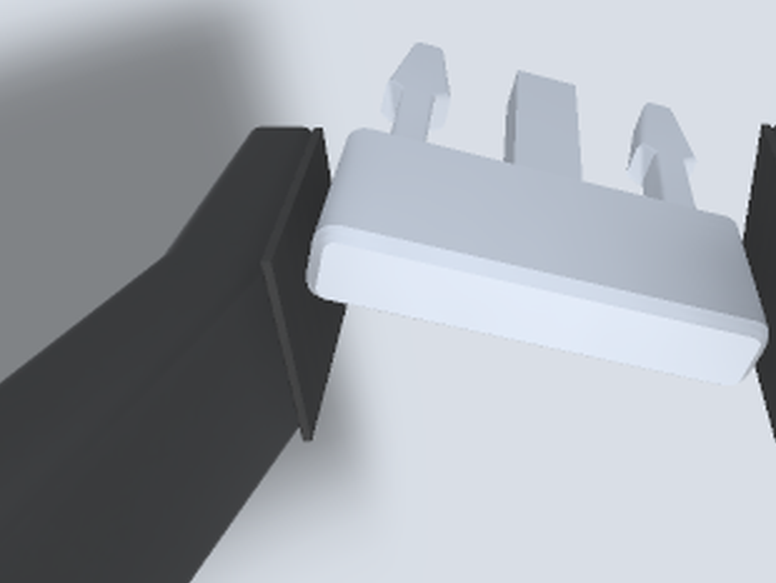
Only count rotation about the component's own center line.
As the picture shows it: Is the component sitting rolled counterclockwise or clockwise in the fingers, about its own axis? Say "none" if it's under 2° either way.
clockwise

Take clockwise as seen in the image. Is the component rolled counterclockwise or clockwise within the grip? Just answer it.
clockwise

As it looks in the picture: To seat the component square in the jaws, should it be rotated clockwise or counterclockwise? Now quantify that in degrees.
16.7° counterclockwise
